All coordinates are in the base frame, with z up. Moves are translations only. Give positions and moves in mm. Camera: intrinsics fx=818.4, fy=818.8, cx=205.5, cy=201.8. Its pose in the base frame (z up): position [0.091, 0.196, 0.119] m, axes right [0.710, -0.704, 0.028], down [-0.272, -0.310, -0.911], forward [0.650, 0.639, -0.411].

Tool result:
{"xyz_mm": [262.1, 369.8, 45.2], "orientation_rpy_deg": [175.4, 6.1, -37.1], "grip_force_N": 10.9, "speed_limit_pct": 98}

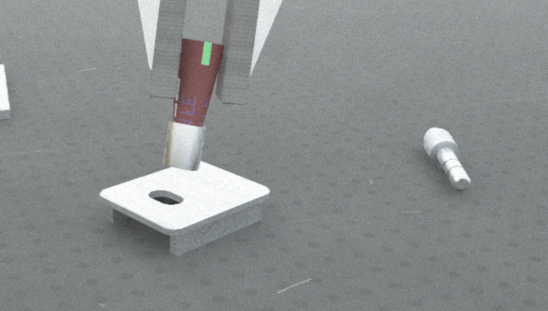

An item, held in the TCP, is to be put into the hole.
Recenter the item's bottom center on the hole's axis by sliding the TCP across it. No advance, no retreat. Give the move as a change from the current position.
[0.2, 6.9, 0.0]

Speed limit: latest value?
98%
